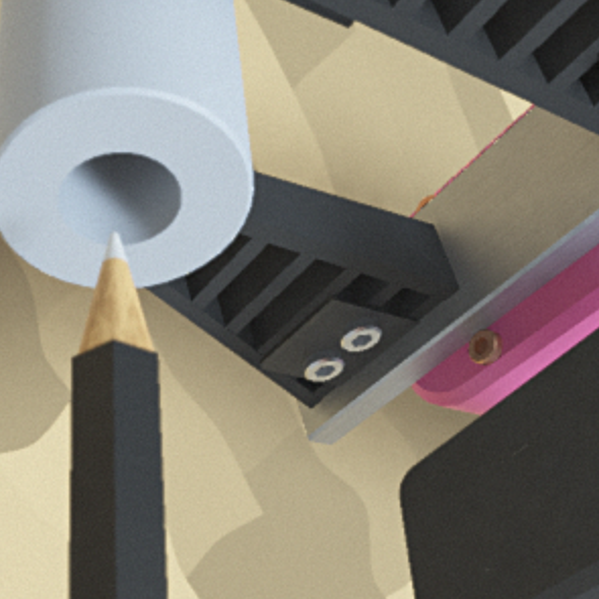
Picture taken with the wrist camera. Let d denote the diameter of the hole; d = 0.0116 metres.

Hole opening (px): [119, 201]
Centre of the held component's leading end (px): [114, 235]
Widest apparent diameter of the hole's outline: 124 px
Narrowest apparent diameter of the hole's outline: 93 px
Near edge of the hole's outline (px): [118, 152]
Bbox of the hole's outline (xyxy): [57, 152, 181, 245]
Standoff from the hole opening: 8 mm
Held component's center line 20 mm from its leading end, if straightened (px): [116, 424]
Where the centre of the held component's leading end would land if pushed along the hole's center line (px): [113, 171]
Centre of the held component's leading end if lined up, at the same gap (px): [120, 264]
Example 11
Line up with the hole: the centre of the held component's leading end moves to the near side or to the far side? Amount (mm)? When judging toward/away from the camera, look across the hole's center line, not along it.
4 mm to the far side
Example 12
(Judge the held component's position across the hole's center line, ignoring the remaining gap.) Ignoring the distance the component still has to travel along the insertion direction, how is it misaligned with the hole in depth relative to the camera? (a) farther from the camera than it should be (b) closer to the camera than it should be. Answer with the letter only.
b
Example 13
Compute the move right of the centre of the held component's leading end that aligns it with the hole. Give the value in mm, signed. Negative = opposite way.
1
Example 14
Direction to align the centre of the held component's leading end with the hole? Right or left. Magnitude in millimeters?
1 mm right
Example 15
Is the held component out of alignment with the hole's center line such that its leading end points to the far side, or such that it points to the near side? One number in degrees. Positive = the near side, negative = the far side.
-1
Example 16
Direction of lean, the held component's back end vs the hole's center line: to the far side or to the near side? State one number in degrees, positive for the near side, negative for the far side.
1
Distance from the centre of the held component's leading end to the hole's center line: 4 mm
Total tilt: 1 deg
